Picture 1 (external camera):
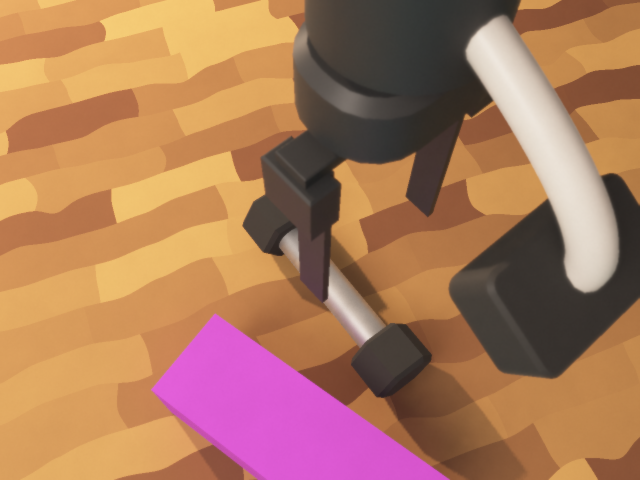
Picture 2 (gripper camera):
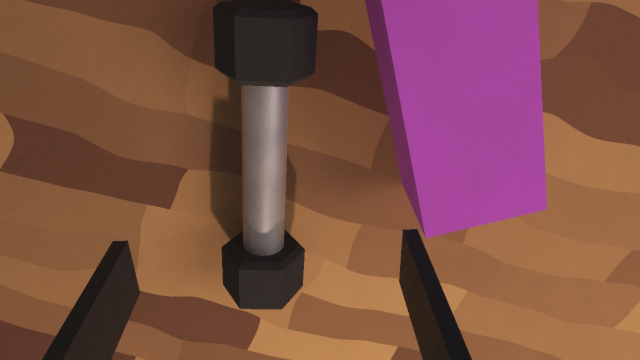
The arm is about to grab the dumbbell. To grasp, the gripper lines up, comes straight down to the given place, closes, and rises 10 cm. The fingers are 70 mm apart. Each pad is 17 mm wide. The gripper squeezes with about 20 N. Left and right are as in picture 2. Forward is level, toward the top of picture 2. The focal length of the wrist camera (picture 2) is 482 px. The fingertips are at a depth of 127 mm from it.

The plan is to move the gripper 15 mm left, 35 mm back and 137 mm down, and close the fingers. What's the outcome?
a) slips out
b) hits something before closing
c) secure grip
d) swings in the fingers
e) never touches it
c

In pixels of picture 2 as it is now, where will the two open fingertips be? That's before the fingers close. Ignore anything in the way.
[191, 166] and [319, 161]

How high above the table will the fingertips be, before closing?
19 mm
